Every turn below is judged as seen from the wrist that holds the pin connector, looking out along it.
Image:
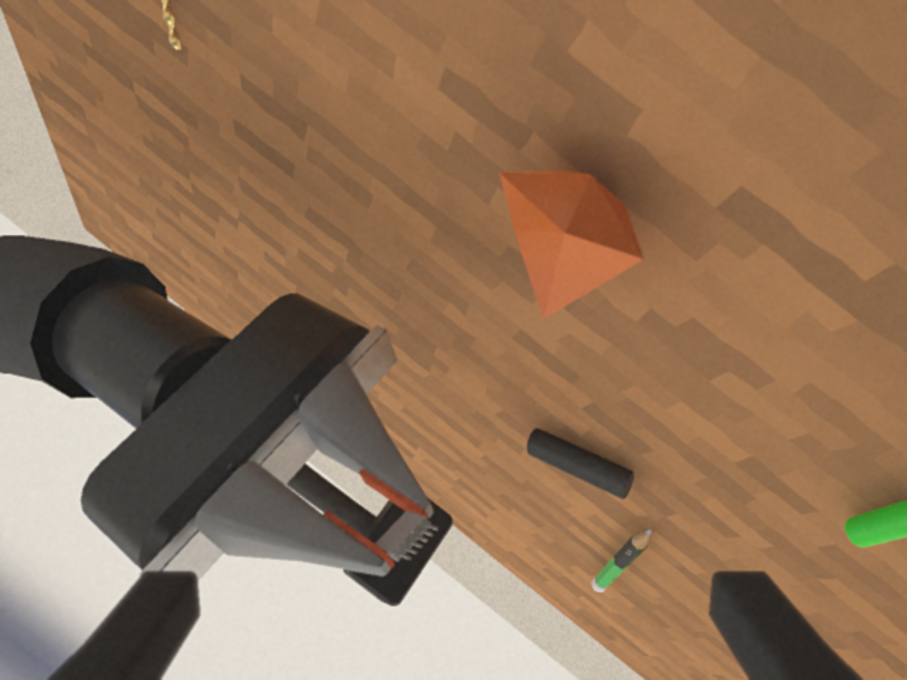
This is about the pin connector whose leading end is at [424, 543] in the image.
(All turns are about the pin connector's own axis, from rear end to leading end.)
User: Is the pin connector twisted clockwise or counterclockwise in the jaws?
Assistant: counterclockwise
